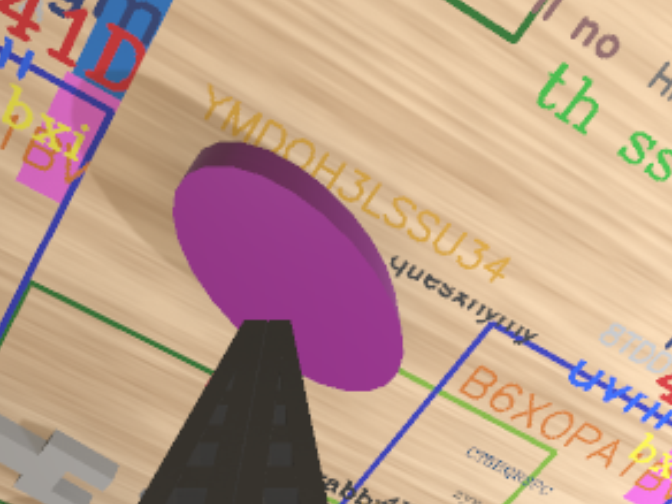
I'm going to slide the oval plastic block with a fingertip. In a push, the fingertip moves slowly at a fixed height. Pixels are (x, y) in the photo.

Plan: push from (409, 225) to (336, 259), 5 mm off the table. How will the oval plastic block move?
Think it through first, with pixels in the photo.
In the photo, it goes mostly left.
The center of mass is at (294, 267). Projected to the push's height, it's at (296, 256).
The push's line passes below the center of mass.
Pushing left, below the center of mass, turns it clockwise.
Answer: It slides, and turns clockwise by about 15° (seen from above).
